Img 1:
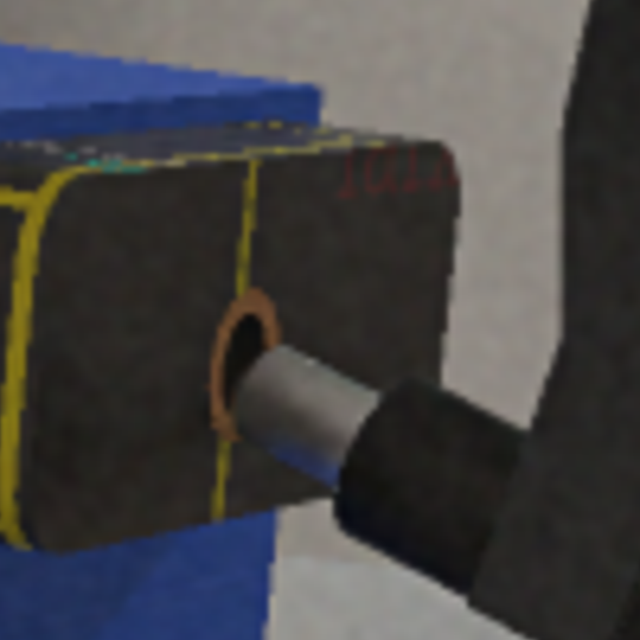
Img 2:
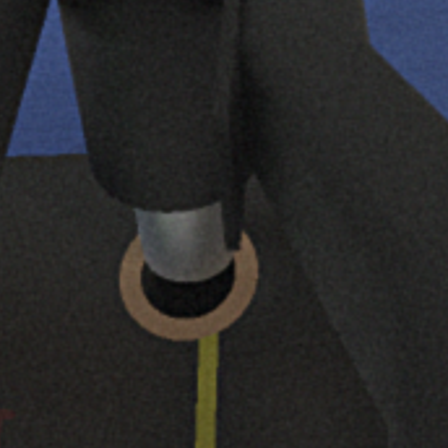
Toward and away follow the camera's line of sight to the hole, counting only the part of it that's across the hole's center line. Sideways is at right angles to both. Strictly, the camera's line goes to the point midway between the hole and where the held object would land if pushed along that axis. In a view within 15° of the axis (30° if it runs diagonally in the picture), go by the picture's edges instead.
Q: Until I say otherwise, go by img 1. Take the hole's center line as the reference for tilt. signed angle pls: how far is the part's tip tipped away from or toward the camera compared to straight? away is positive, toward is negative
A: +4°
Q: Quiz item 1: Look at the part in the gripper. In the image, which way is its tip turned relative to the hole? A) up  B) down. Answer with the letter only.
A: A
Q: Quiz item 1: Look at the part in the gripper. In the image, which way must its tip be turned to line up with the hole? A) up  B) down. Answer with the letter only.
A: B
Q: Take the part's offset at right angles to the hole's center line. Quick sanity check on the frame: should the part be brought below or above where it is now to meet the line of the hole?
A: Above
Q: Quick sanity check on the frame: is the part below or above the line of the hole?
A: Below
